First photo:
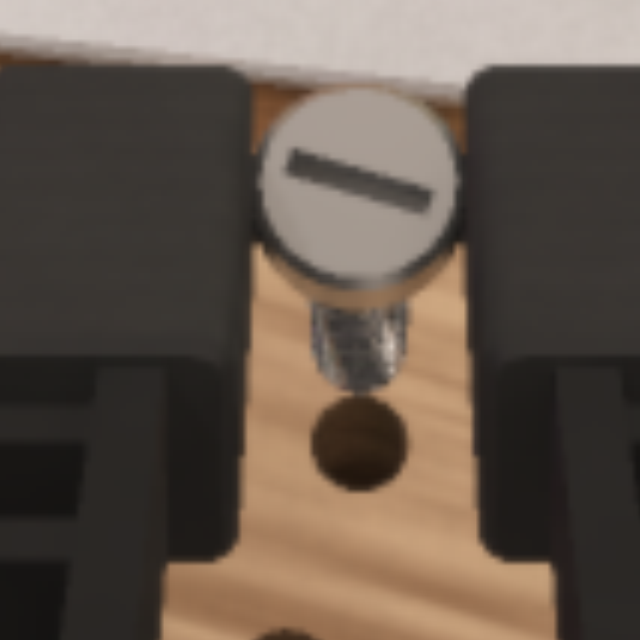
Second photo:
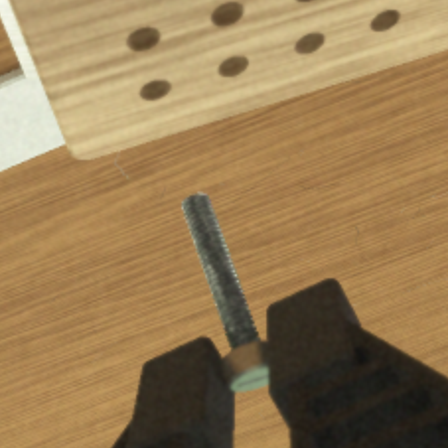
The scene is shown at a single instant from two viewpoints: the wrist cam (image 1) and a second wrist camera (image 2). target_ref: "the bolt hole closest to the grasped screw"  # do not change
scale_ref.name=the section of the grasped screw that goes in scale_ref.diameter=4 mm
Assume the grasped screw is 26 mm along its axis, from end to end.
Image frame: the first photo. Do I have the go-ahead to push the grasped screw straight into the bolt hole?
Yes. It's lined up and straight, so slide it straight in.
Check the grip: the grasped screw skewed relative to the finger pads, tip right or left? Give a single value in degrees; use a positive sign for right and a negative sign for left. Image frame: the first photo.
0
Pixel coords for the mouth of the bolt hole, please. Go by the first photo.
[359, 443]
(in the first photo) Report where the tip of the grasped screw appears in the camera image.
[359, 349]
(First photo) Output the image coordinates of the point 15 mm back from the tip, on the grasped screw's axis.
[359, 260]
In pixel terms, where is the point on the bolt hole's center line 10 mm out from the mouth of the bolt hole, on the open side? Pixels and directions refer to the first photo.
[360, 398]
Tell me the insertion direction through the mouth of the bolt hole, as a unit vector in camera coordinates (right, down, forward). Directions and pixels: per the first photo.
[0.00, 0.38, 0.93]
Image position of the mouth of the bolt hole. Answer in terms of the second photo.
[155, 90]
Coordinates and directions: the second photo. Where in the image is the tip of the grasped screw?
[194, 200]
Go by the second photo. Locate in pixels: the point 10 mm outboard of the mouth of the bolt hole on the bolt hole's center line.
[175, 147]
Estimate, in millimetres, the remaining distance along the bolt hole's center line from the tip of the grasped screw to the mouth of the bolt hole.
18.5 mm
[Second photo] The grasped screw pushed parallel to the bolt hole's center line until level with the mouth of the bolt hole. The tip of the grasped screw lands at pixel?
[156, 91]
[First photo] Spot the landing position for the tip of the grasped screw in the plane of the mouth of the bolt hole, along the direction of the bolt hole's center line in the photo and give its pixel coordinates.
[359, 437]
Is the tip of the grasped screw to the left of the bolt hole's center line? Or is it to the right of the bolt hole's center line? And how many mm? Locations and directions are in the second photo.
0.1 mm right
